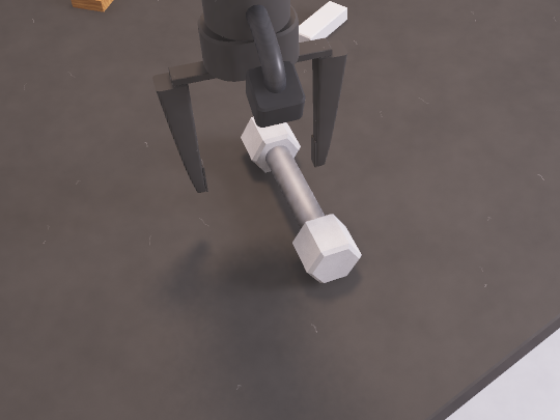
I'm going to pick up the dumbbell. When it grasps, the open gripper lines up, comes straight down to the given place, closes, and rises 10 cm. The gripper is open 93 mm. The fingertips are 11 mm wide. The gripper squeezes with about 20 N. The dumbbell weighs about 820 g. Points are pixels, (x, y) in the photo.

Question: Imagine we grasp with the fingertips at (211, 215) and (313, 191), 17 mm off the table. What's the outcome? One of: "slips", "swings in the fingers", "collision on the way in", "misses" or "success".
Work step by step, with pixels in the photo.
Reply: Way in: clear.
The fingers overlap it by 16 mm from their tips.
Width at the pads: 23 mm
Once gripped, the pads press on it head-on.
Weight: about 820 g
Center of mass: (296, 191), 1 mm horizontally from the middle of where it's gripped
The pads can hold that.
Answer: success
